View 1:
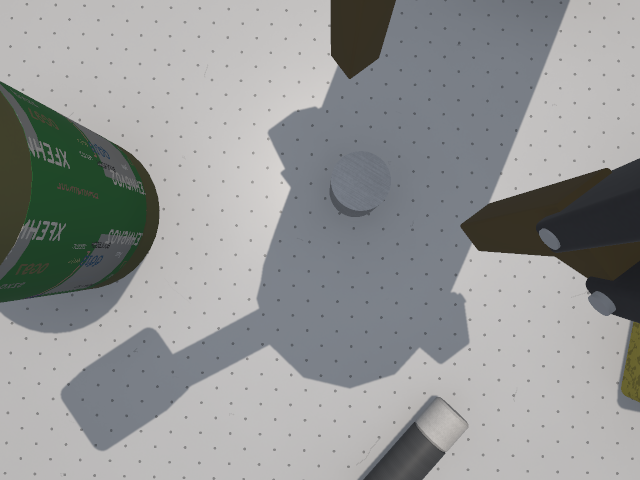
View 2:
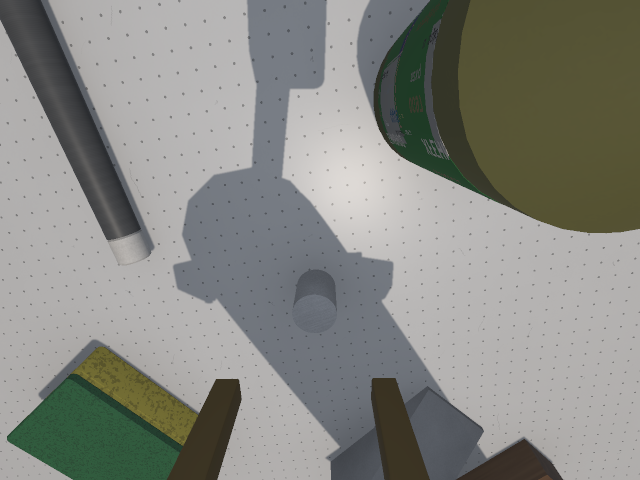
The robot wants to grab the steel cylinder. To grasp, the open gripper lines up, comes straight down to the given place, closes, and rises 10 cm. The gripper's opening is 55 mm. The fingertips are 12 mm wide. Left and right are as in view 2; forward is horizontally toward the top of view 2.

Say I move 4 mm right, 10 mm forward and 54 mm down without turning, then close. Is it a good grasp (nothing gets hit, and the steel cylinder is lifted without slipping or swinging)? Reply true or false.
true

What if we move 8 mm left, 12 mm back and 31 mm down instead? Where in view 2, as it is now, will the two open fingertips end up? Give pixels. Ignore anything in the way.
(241, 360) and (346, 360)

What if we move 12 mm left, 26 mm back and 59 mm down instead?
(248, 347) and (336, 346)

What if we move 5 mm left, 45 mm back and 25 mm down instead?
(249, 418) and (350, 417)
